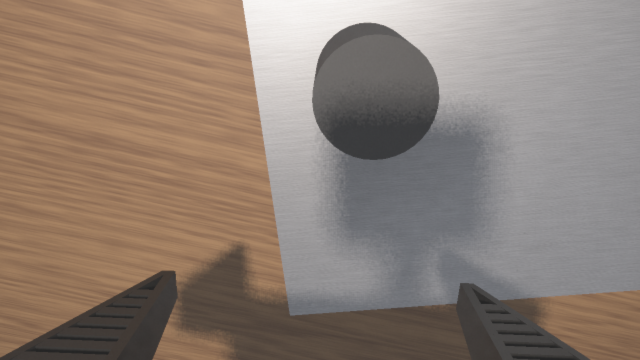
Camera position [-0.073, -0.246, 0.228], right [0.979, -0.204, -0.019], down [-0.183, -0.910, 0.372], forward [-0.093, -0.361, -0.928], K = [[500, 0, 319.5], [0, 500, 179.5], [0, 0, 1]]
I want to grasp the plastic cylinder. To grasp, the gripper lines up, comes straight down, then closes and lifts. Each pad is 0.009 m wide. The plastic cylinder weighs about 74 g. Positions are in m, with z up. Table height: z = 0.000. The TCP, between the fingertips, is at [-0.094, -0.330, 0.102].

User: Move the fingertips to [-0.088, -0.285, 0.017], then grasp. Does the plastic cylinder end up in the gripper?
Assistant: No

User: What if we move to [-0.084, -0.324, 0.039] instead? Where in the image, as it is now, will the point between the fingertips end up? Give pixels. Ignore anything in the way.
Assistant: [342, 186]

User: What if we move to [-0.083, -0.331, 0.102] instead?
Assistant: [354, 288]

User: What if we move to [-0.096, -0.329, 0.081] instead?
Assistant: [310, 253]
